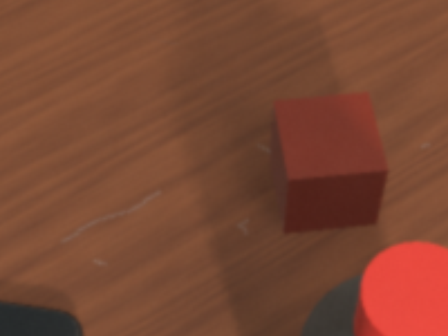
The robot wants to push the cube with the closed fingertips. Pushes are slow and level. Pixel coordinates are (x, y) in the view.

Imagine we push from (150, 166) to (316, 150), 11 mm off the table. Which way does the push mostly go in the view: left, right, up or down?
right

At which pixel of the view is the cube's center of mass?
(325, 163)

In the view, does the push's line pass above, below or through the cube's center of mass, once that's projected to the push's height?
Above it

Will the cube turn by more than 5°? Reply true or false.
true
